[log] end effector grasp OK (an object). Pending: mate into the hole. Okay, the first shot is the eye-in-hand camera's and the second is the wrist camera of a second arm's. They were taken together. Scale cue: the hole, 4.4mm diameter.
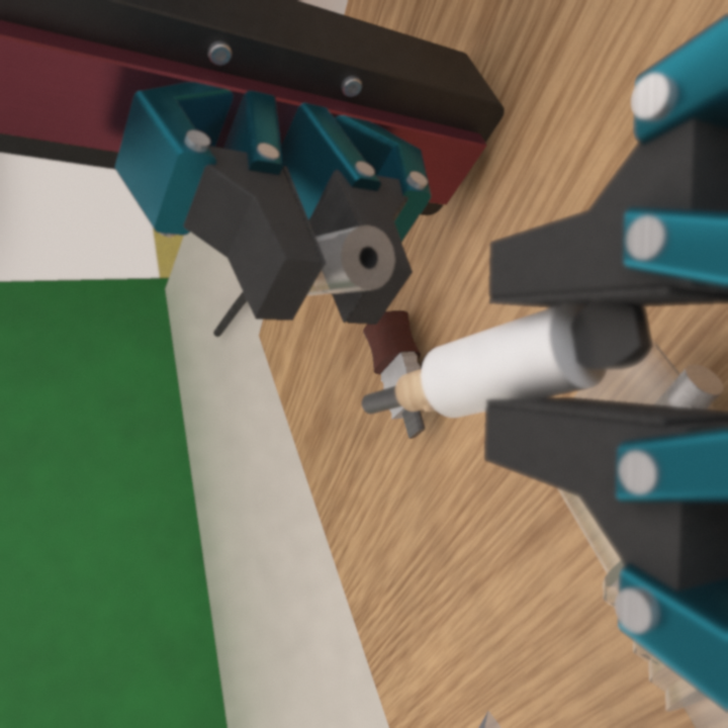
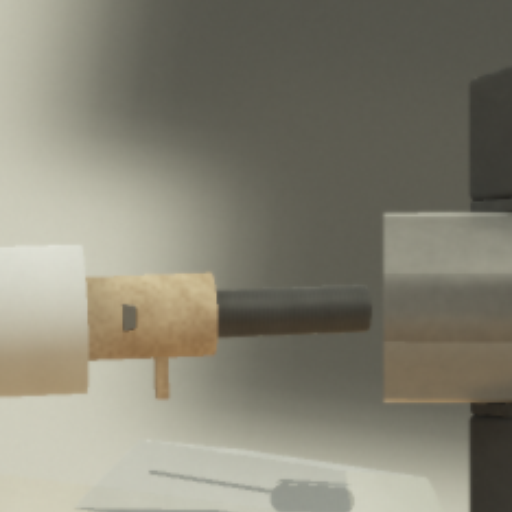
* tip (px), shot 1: (369, 404)
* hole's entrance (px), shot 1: (368, 257)
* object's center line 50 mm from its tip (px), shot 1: (577, 345)
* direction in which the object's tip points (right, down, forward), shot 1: [-0.56, 0.21, 0.80]
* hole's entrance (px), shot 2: (383, 307)
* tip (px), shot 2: (366, 308)
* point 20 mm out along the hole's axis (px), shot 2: (81, 307)
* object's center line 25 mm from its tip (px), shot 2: (64, 319)
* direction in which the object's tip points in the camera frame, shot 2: [0.99, -0.04, 0.10]
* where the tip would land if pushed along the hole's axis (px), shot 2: (383, 308)
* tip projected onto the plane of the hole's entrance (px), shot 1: (365, 403)

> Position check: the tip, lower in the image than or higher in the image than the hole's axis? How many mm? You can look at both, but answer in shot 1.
lower, 28.1 mm

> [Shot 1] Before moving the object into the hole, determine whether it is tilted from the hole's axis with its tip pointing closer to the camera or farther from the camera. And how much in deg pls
closer, 3 degrees

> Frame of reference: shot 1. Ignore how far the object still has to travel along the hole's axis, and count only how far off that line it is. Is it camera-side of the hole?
Yes.

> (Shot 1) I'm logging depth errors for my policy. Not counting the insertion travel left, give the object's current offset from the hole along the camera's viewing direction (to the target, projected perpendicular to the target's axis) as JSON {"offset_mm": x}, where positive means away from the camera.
{"offset_mm": -1.0}

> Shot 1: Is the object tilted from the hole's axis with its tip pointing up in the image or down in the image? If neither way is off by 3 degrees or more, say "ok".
down

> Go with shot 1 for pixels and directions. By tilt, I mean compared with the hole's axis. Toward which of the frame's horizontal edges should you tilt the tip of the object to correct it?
Toward the top edge

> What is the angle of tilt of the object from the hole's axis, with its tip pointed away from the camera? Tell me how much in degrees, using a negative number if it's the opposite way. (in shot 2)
14

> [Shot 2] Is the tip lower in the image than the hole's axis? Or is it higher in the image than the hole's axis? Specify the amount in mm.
0.0 mm
